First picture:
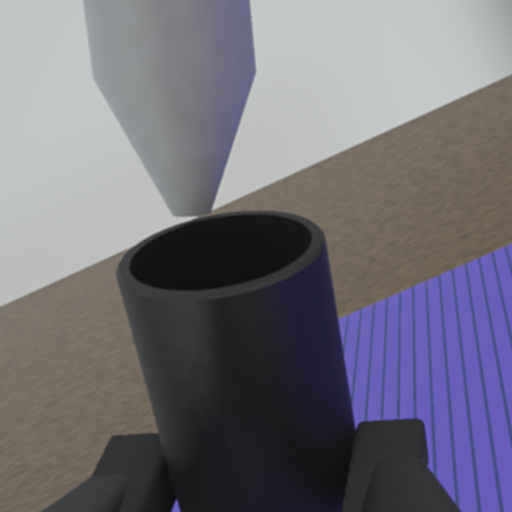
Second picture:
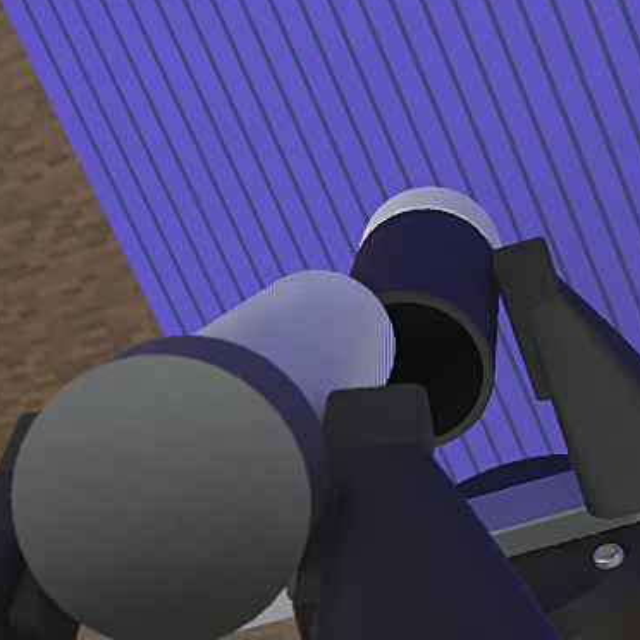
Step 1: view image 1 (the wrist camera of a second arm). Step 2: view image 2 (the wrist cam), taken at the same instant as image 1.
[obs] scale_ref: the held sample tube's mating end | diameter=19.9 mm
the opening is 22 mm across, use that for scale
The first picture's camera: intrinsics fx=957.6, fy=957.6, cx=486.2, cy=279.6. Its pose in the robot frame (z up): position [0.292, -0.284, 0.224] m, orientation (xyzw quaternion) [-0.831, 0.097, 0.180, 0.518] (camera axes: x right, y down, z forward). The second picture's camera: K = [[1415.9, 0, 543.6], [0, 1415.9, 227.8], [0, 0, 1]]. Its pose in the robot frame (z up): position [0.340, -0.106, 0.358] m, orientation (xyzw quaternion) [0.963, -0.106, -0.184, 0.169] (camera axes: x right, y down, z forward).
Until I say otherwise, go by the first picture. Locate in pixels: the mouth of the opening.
(222, 249)

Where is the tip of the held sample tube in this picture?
(191, 213)

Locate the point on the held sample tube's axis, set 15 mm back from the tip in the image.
(179, 98)

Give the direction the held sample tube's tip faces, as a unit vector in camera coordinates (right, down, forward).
[0.03, 0.97, 0.25]

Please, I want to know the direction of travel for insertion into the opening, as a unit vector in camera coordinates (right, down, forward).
[0.07, 0.89, 0.45]

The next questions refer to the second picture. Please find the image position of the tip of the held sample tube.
(340, 324)

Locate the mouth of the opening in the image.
(407, 373)

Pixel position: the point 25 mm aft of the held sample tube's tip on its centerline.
(308, 356)

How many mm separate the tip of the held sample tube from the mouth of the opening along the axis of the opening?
0.8 mm

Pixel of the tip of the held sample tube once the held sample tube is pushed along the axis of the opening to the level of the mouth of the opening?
(341, 321)

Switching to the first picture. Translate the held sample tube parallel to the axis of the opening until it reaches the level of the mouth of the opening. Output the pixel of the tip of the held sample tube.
(193, 219)

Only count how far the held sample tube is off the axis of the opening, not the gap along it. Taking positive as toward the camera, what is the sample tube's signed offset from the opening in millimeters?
-11.9 mm

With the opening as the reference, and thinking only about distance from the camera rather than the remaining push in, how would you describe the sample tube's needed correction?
Closer to the camera

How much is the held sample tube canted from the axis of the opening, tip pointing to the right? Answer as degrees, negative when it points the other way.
-6

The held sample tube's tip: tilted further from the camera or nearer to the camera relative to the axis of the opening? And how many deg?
11° nearer

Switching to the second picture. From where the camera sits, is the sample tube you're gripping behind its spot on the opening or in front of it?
In front
